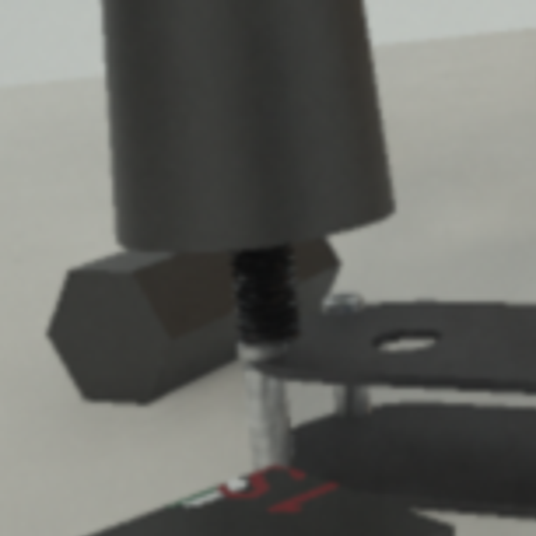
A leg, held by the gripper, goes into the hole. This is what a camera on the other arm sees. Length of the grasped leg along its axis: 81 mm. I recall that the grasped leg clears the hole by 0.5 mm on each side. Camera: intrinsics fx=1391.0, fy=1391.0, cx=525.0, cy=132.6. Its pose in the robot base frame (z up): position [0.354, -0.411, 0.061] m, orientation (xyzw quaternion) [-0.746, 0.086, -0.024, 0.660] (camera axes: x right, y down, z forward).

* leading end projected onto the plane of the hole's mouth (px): [272, 353]
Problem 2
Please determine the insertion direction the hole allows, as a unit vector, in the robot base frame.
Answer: [0.00, 0.00, -1.00]
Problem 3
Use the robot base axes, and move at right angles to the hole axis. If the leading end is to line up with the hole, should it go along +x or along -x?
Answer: +x
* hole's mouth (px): [406, 338]
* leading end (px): [270, 339]
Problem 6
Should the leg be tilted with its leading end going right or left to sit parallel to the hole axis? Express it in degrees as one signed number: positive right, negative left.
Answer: 0
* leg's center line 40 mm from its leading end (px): [234, 6]
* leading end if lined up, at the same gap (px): [404, 324]
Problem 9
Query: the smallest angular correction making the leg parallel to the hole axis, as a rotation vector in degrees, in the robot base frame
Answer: [1, 0, 0]
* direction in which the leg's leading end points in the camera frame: [0.08, 0.99, 0.12]
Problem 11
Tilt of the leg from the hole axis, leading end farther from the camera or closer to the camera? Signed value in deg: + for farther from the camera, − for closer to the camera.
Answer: -1
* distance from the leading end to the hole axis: 16.1 mm
